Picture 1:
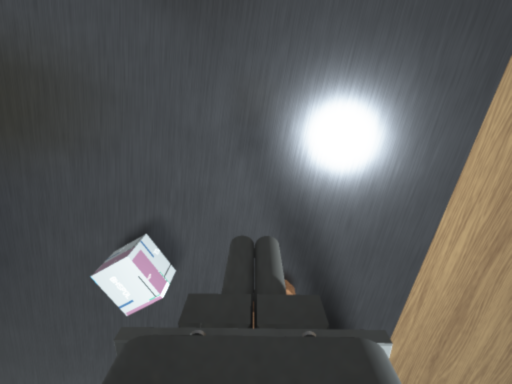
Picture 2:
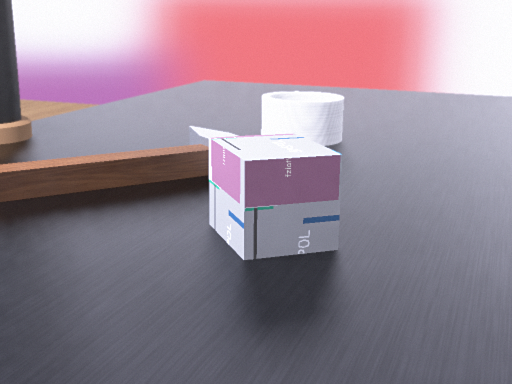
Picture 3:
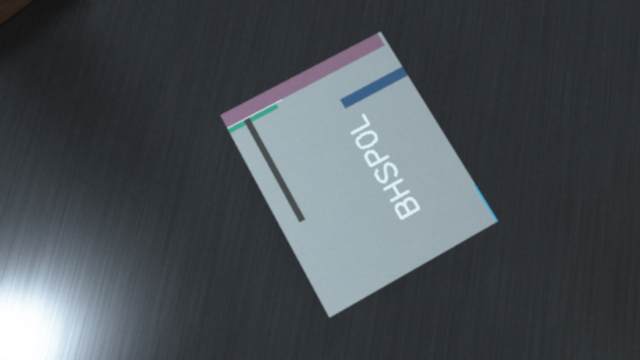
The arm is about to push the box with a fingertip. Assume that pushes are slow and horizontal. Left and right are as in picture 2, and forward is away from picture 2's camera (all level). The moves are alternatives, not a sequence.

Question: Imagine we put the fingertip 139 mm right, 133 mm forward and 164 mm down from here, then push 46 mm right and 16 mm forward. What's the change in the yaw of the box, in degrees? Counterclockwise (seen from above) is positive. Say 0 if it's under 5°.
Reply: -32

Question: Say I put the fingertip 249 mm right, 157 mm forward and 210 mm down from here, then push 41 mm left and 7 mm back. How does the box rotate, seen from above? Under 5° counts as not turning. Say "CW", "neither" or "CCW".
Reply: CCW

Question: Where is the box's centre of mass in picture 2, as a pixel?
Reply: (271, 191)

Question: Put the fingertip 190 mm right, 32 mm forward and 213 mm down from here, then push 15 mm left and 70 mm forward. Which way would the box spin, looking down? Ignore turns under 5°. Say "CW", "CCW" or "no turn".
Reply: CW
